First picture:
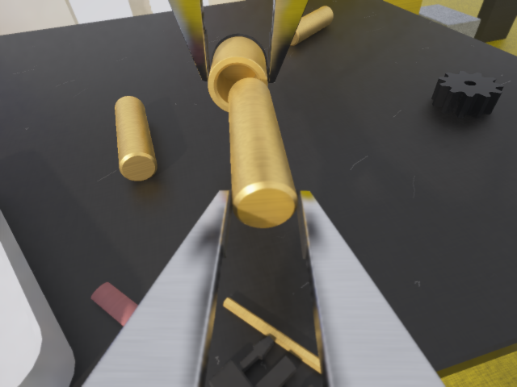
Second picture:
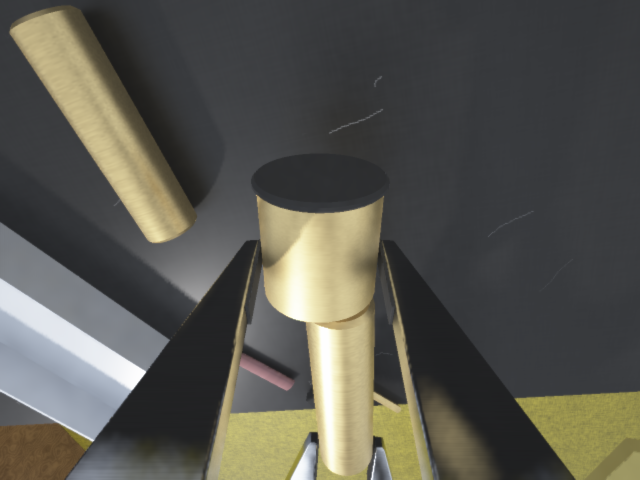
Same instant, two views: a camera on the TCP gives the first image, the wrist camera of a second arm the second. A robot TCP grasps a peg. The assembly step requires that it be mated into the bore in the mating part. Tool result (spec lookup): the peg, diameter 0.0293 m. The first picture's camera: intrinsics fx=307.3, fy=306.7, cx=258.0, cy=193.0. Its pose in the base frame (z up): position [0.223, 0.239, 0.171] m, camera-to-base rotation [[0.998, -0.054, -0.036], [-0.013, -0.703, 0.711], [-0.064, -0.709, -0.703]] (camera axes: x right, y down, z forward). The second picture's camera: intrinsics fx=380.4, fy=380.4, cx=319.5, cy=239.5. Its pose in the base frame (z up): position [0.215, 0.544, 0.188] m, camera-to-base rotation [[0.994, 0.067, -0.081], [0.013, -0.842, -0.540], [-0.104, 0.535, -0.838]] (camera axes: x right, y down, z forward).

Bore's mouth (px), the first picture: [238, 87]
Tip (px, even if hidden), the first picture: [249, 97]
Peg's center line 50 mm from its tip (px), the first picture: [255, 136]
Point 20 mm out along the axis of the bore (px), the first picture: [237, 100]
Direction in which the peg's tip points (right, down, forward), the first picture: [-0.09, -0.68, 0.72]
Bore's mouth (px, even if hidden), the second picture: [319, 285]
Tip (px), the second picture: [339, 300]
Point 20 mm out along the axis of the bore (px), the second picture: [319, 323]
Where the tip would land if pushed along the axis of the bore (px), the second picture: [340, 281]
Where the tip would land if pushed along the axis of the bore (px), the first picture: [249, 91]
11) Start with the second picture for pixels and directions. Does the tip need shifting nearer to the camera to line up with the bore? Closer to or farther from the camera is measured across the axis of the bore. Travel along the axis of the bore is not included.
Yes
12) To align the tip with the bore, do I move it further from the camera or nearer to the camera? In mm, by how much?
Nearer, 2.8 mm
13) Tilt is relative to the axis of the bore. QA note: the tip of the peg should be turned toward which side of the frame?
Right
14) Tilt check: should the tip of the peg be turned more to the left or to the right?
right
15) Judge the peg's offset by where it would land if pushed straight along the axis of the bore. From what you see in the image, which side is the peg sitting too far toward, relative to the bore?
The right
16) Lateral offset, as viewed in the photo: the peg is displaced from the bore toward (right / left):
Right
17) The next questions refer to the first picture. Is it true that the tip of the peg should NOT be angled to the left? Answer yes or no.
yes
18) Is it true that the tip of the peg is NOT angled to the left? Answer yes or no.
no
